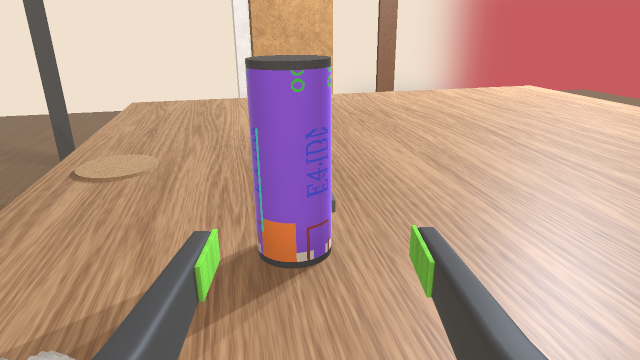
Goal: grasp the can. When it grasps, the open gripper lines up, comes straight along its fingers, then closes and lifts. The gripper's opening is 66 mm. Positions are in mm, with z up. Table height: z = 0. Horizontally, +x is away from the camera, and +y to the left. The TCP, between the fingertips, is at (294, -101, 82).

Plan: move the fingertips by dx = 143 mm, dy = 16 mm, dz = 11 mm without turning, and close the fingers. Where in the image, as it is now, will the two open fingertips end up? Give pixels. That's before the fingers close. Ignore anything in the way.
(242, 122) and (343, 121)

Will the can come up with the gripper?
Yes
